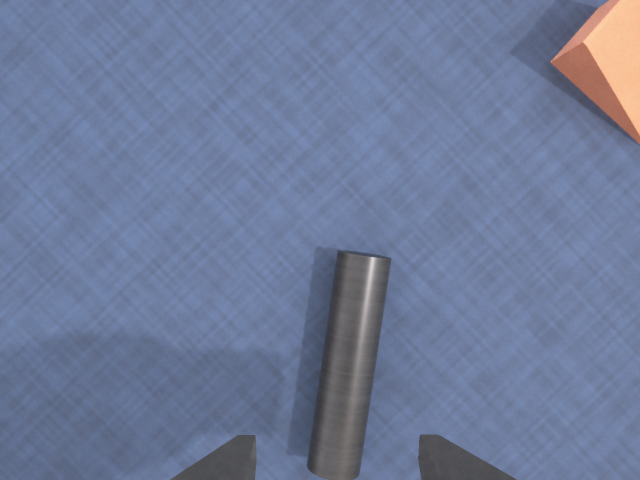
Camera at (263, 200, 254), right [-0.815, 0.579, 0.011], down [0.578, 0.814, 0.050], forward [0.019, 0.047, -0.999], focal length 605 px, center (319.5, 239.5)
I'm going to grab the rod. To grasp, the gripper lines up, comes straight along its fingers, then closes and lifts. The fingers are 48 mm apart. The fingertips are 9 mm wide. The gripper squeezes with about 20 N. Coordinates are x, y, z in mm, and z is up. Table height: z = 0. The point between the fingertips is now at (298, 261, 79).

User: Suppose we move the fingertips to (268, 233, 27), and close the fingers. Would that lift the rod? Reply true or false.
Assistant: false
